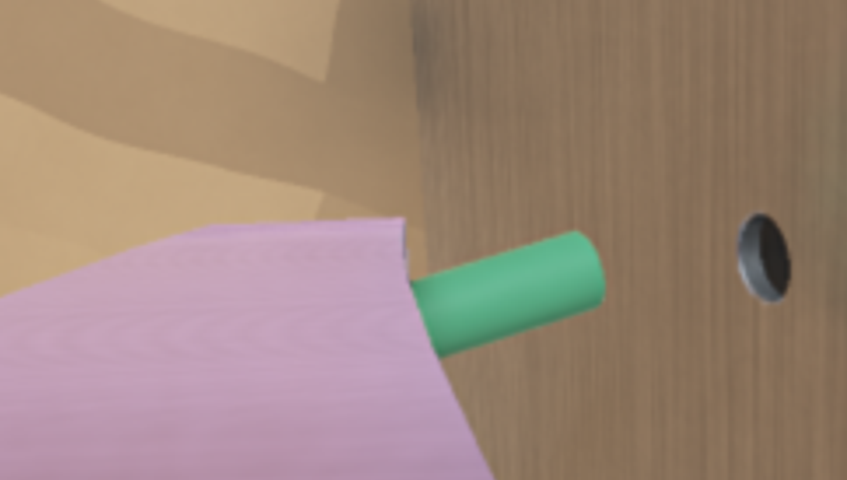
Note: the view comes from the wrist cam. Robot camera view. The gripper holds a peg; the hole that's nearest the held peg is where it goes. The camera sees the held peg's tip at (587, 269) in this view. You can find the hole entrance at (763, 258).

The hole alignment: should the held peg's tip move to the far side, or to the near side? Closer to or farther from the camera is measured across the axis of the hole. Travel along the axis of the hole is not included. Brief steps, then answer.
Tip at (587, 269), hole at (763, 258)
Gap along the axis ≈ 10.7 mm
Pushed straight in, it lands at (723, 242)
Its miss has a component of 35.7 px to the far side
Scale that way ≈ 7.9 px/mm
Offset = 35.7 / 7.9 = 4.5 mm
Answer: Near side
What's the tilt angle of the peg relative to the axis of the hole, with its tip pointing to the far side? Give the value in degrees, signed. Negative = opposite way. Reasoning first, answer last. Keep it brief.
If it were straight, the peg would be seen about 63° from end-on
It's seen about 68° from end-on
Its rear end leans 68 - 63 = 5° to the far side, so its tip points to the near side
Answer: -5
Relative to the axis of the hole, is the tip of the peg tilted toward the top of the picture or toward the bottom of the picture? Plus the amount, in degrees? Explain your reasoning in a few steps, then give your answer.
Tip at (587, 269)
10 mm back along its center line: (450, 312)
If it were straight, that would be at (450, 296)
The difference has a component of 15.7 px toward the bottom of the picture
At about 15.72 px/mm, that's 15.7 / 15.72 = 1.0 mm
Its rear end leans asin(1.0 / 10) = 6° that way, so its tip points toward the top of the picture
Answer: Up, 6°
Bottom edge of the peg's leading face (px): (599, 307)
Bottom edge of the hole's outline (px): (771, 302)
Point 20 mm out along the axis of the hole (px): (493, 314)
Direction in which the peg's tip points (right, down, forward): [0.88, -0.30, 0.36]
